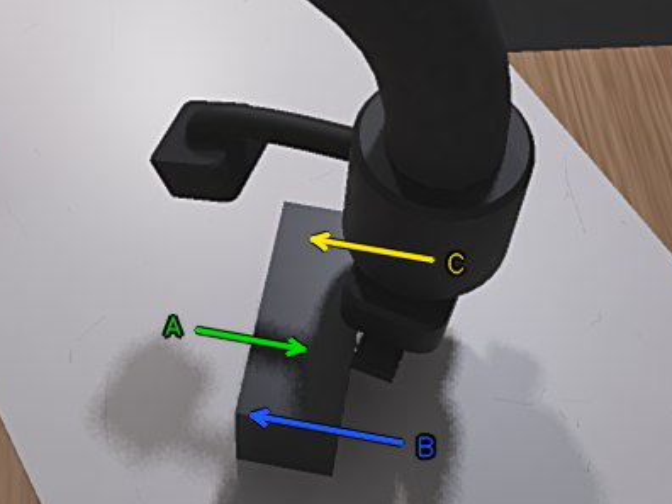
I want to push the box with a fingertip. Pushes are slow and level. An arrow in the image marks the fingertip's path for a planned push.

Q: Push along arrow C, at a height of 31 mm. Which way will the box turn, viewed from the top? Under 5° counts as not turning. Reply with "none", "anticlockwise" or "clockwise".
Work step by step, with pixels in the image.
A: The push goes from (431, 259) to (313, 239).
In the image, it goes mostly left.
The center of mass is at (307, 335). Projected to the push's height, it's at (308, 329).
The push's line passes above the center of mass.
Pushing left, above the center of mass, turns it counterclockwise.
Answer: anticlockwise
